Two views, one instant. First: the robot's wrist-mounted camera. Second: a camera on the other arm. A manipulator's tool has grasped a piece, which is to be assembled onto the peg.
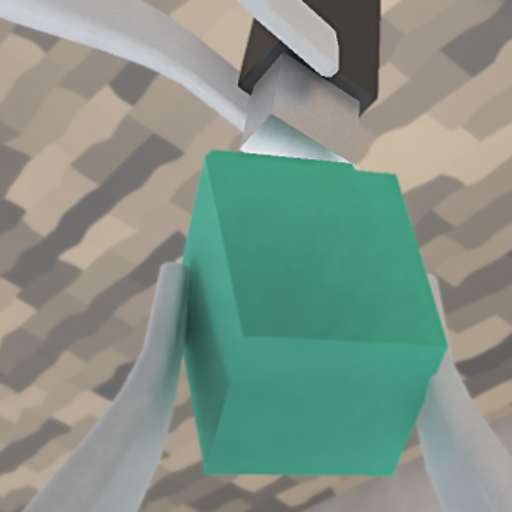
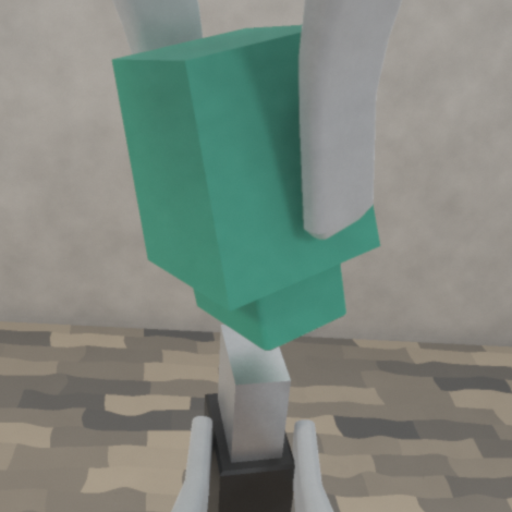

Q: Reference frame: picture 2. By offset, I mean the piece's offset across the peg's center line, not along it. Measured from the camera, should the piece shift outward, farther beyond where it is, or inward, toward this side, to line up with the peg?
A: Outward
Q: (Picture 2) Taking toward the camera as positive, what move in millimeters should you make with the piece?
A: -2.6 mm
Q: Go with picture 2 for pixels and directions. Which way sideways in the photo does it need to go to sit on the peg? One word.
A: left
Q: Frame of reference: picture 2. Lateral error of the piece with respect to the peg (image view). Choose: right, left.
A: Right
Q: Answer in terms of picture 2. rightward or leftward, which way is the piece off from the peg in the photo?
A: rightward
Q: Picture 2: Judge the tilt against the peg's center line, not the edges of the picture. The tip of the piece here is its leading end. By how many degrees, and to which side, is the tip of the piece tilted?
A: 13° to the right
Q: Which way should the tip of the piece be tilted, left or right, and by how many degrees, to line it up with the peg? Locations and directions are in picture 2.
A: Left, 13 degrees
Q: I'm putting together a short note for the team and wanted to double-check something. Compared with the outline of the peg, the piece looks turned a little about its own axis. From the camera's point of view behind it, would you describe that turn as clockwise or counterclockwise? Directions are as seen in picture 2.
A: Counterclockwise
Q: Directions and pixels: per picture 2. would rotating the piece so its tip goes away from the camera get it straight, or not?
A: yes
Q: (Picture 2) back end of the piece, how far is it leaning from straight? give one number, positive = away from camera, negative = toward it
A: +7°
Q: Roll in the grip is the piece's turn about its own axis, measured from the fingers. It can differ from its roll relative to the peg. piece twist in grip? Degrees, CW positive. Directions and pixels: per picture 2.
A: +11°
